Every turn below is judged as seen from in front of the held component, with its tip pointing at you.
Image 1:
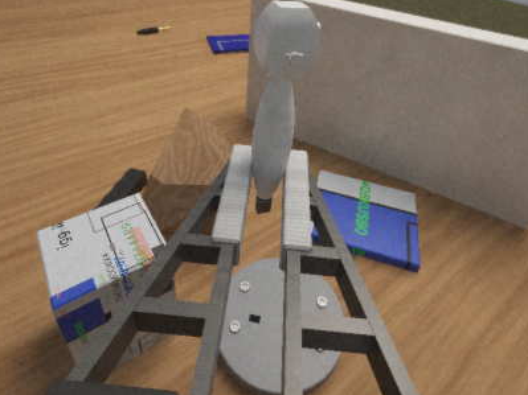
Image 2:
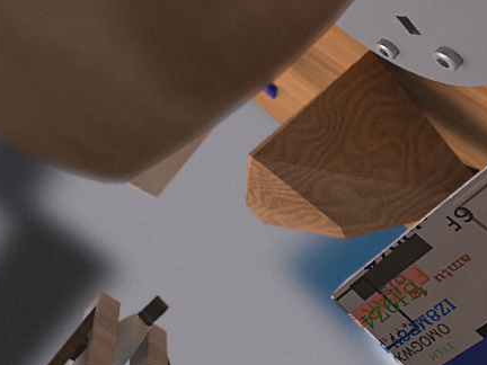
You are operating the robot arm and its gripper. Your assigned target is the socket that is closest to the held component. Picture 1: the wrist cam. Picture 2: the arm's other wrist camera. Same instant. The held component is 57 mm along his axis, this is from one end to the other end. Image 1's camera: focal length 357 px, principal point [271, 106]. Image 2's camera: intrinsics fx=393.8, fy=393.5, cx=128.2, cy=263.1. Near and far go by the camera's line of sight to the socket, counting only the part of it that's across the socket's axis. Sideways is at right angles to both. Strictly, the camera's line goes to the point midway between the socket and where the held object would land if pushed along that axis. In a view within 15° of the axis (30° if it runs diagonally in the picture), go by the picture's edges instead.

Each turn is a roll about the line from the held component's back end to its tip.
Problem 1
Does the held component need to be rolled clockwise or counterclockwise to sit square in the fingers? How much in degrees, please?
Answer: Counterclockwise, 22°
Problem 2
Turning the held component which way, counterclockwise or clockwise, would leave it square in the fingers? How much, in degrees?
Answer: Counterclockwise, 22°
